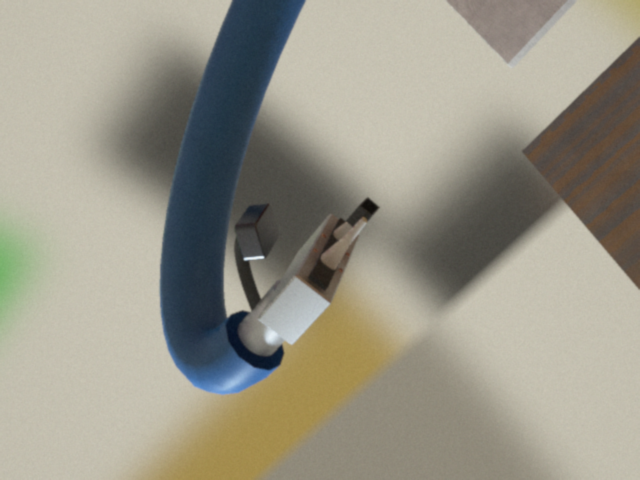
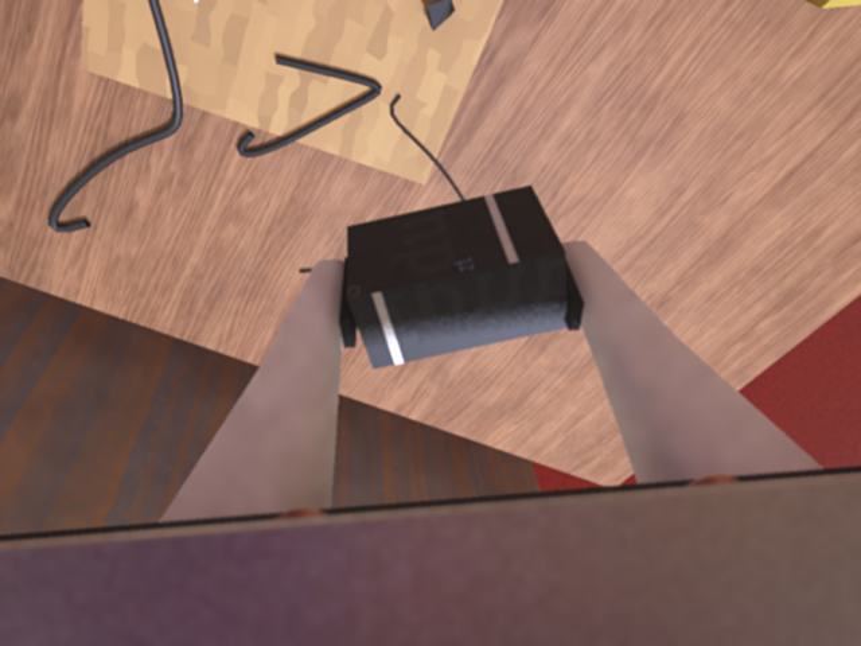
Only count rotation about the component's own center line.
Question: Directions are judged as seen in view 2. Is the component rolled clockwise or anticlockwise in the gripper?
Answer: Anticlockwise
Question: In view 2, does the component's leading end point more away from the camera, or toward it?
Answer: Away
